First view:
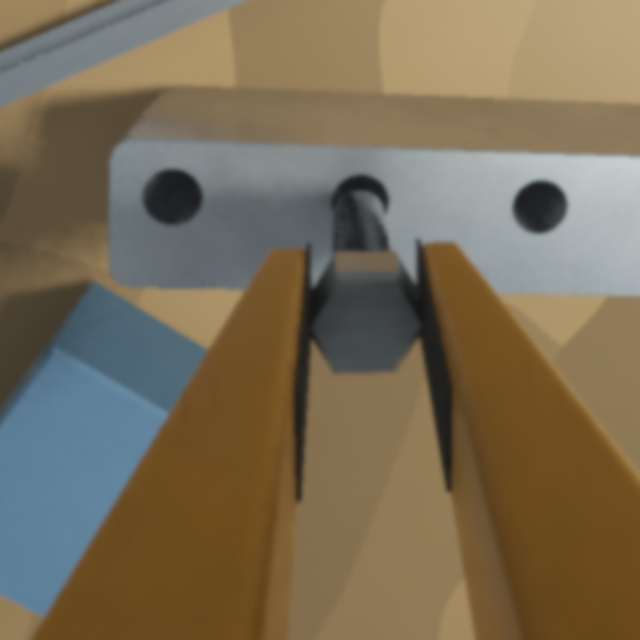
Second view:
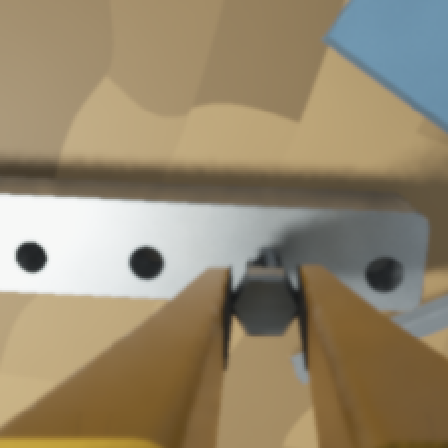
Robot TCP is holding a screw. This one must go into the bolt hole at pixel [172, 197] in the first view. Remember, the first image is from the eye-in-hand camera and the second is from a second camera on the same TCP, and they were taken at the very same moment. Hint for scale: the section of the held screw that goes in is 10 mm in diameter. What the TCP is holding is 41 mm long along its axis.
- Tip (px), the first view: [358, 213]
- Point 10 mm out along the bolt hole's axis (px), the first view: [160, 219]
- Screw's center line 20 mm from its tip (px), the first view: [361, 260]
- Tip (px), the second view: [265, 261]
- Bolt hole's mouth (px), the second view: [384, 274]
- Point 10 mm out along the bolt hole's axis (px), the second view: [390, 284]
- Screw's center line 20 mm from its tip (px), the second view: [265, 281]
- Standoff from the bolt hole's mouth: 0 mm
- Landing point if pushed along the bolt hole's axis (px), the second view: [265, 261]
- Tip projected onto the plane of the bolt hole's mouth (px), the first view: [358, 213]
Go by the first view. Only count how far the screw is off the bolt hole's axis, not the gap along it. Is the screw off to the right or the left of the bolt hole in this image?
The right
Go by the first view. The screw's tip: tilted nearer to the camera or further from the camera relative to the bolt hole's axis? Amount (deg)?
1° further
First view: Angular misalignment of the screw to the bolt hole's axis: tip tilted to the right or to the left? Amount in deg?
0°
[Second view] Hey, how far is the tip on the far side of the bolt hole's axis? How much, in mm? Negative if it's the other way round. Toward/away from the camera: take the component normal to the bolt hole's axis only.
-15
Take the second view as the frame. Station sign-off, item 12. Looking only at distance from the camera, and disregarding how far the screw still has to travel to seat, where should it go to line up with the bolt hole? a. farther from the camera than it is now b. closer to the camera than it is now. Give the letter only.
a
